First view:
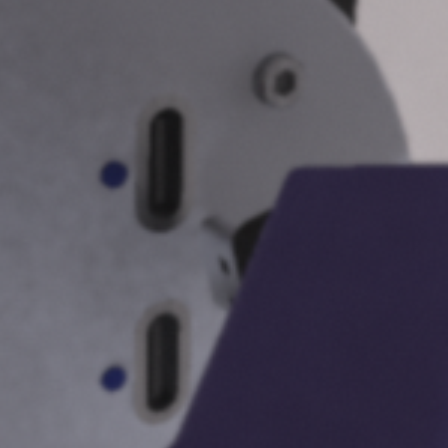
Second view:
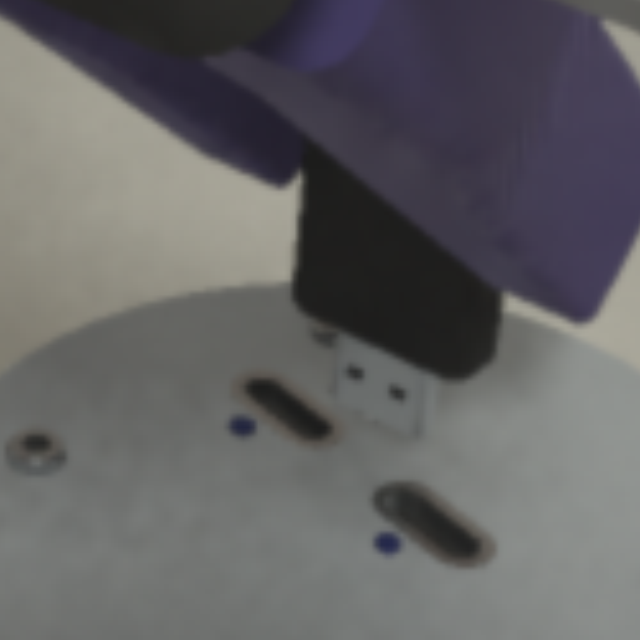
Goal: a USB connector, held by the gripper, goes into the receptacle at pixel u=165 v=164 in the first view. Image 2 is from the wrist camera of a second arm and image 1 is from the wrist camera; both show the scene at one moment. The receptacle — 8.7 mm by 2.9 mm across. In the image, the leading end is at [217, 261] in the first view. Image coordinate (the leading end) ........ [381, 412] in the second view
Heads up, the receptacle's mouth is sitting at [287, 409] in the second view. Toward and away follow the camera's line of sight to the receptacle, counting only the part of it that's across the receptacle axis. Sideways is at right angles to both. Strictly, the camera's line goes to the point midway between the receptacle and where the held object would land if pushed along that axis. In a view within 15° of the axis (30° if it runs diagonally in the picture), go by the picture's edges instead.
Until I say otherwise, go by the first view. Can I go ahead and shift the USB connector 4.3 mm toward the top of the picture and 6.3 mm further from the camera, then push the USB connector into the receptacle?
Not yet. That move goes the wrong way. Twist the USB connector 16° clockwise, as seen from its tail end. Move the USB connector 4.3 mm toward the top of the picture and 6.3 mm nearer to the camera. Then guide it straight in.
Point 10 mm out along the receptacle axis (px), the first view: [248, 209]
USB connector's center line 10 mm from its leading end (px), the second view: [395, 295]
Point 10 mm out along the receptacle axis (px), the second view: [296, 292]
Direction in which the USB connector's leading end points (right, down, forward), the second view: [-0.07, 0.69, 0.72]
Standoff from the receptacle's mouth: 3.0 mm
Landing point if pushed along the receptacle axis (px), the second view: [377, 446]
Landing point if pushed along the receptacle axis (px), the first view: [194, 247]

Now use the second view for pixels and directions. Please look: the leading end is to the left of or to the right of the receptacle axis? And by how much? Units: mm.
6.8 mm right

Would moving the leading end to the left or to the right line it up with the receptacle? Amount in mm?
6.8 mm left
